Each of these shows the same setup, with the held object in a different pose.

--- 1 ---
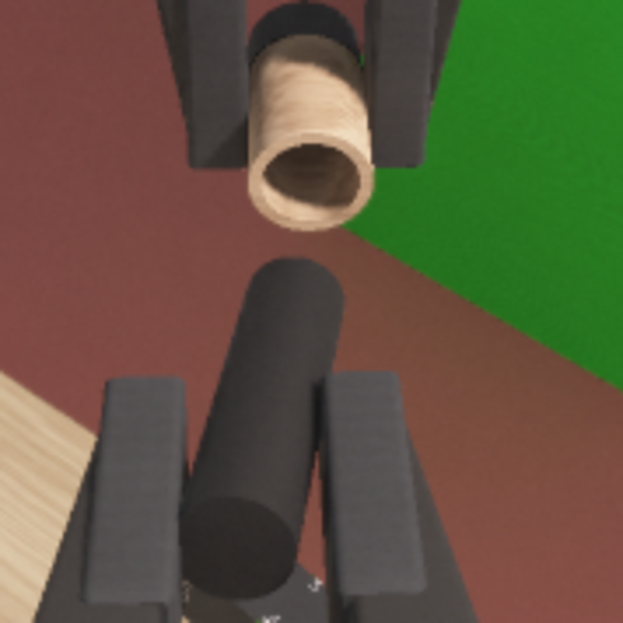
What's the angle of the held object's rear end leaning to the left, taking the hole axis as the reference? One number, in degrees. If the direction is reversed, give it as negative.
8

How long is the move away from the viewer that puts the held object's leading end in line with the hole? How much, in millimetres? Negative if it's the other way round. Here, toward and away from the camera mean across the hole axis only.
0.2

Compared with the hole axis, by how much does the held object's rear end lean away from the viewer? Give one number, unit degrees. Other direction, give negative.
-13

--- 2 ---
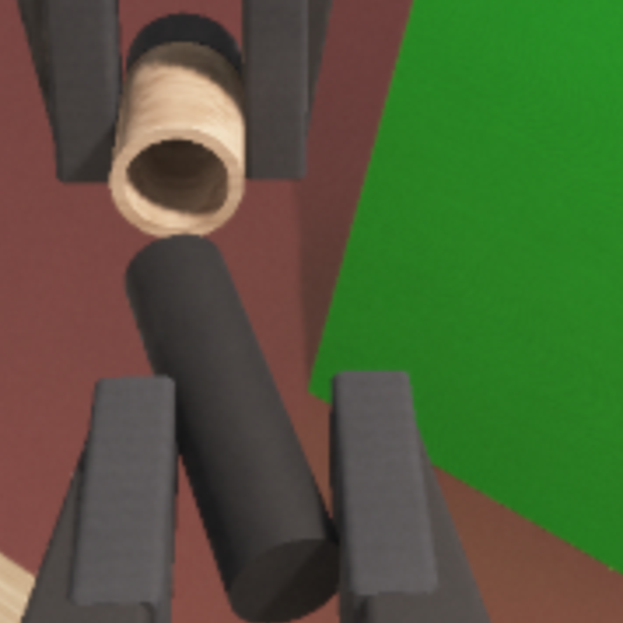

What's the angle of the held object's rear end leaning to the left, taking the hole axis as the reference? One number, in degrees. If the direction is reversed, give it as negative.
-16

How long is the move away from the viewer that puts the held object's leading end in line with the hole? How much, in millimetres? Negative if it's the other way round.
-2.0

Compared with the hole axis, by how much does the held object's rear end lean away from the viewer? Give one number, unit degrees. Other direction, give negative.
5

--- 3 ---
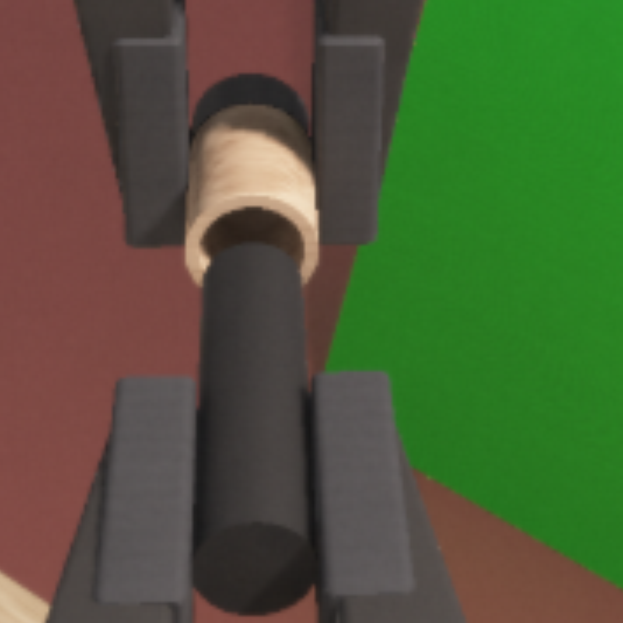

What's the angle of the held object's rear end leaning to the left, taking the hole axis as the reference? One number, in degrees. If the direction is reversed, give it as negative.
0

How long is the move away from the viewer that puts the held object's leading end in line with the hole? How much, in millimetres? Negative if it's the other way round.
0.0

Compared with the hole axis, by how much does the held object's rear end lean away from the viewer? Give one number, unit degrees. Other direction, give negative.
0

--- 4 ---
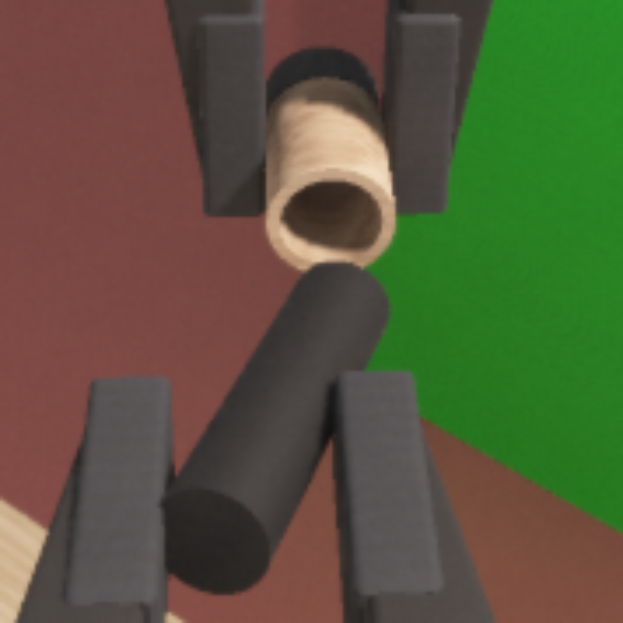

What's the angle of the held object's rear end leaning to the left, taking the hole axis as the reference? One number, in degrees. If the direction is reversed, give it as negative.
18

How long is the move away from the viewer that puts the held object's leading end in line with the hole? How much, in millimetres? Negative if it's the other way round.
-1.4

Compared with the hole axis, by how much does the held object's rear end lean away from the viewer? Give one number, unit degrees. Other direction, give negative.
-9
